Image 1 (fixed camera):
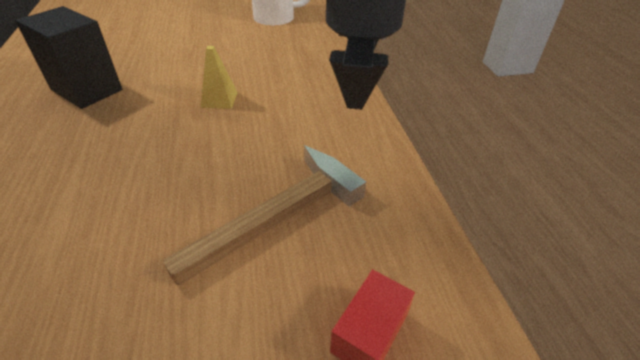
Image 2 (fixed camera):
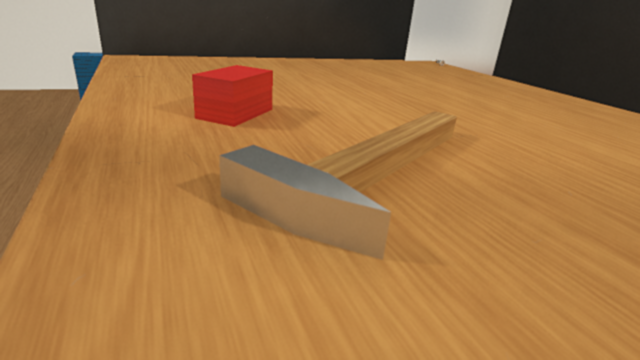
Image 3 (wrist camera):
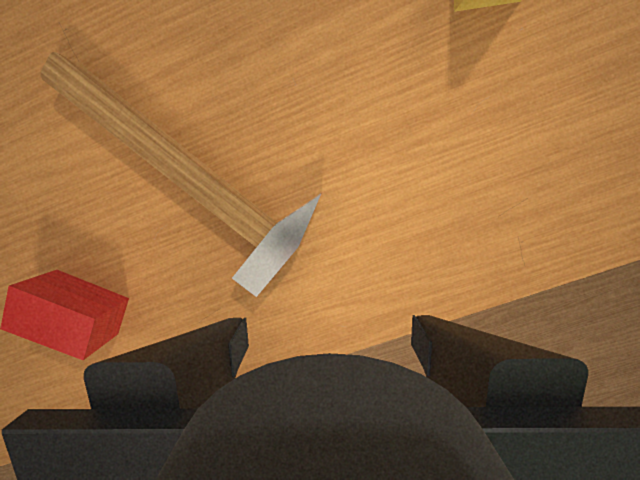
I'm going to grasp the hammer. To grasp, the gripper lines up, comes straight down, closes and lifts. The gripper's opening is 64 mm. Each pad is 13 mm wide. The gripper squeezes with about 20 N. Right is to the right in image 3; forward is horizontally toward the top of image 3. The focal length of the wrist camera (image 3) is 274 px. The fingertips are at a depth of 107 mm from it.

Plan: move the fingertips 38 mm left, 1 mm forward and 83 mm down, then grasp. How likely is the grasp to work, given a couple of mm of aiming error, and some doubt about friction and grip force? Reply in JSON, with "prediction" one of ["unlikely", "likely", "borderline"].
{"prediction": "likely"}

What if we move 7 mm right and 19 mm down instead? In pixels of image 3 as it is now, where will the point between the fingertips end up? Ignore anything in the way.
[344, 308]

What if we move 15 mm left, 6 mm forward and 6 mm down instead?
[292, 309]
